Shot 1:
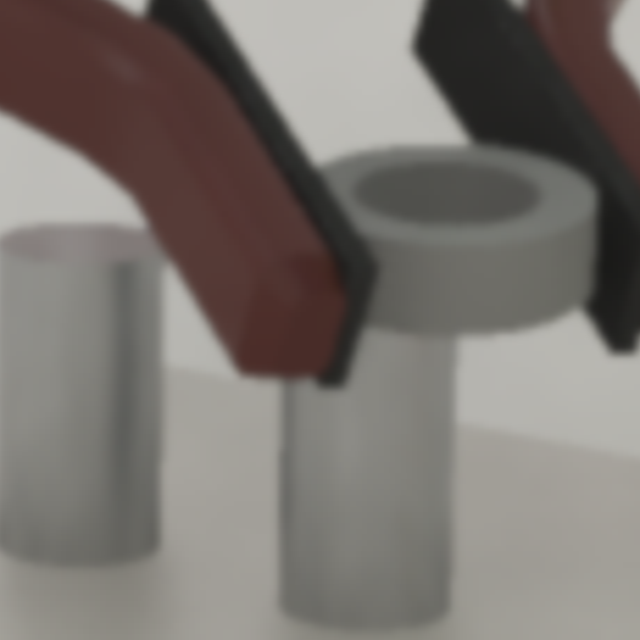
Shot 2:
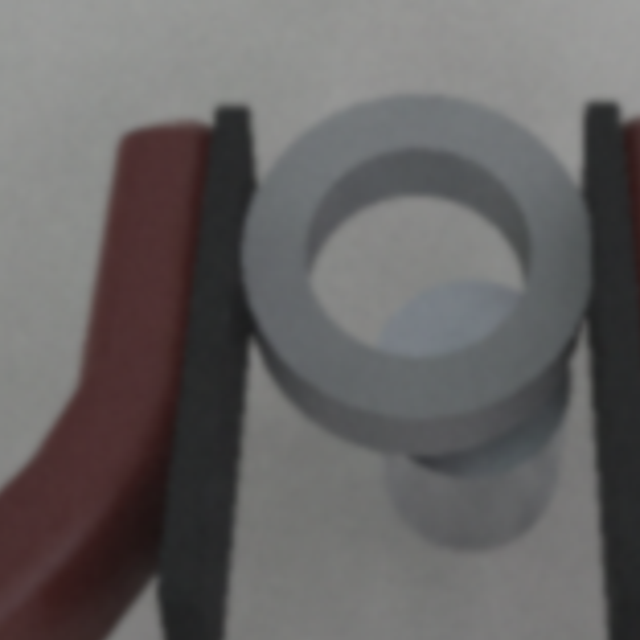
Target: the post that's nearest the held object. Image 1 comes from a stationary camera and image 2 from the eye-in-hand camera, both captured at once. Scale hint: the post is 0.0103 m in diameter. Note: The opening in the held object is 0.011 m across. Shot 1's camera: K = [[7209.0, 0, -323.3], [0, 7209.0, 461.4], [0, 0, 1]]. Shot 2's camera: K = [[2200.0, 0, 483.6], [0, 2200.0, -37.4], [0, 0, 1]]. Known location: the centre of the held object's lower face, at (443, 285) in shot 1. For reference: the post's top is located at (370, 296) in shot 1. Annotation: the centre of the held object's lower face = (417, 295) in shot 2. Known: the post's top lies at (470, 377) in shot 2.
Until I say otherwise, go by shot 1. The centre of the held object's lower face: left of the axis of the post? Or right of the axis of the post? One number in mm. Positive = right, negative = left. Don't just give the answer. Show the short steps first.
Lower end at (443, 285), post at (370, 296)
Gap along the axis ≈ 1.3 mm
Pushed straight on, it lands at (443, 308)
Its miss has a component of 72.4 px right
Scale that way ≈ 17.32 px/mm
Offset = 72.4 / 17.32 = 4.2 mm
Final answer: +4.2
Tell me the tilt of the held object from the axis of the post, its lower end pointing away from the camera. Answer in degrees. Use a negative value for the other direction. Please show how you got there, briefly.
If it were straight, the held object would be seen about 75° from end-on
It's seen about 69° from end-on
Its top leans 75 - 69 = 6° closer to the camera, so its lower end points farther from the camera
Final answer: +6
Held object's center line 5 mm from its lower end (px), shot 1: (446, 204)
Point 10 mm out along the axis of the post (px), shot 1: (374, 129)
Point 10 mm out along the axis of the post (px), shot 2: (470, 320)
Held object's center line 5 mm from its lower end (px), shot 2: (418, 254)
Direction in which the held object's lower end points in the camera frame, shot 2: [-0.04, 0.52, 0.85]
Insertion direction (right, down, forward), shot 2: [0.00, 0.43, 0.90]
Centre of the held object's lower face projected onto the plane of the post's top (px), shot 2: (417, 302)
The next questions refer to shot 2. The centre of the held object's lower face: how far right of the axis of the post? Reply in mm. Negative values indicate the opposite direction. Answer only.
-2.5
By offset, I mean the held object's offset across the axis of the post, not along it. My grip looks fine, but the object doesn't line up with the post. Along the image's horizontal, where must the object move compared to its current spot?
To the right of it.
